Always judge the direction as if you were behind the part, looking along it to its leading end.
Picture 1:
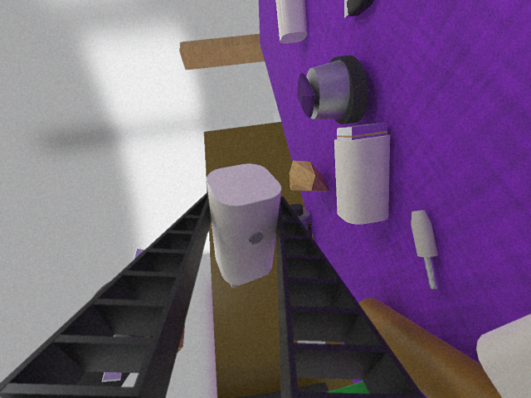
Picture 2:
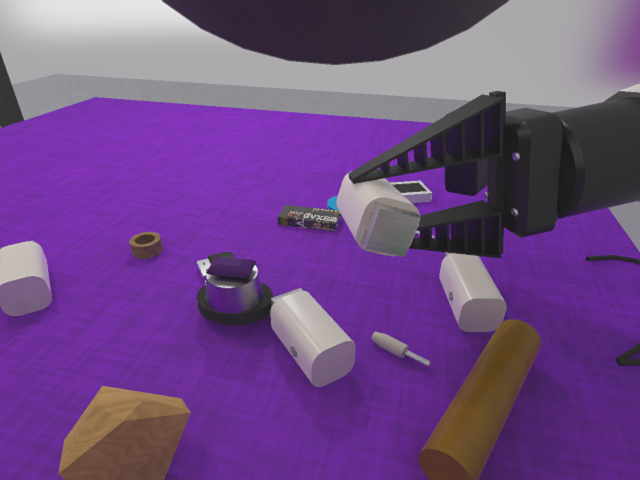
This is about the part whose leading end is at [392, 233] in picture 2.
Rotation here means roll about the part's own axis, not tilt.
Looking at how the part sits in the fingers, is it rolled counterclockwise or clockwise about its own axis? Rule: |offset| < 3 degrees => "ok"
Counterclockwise
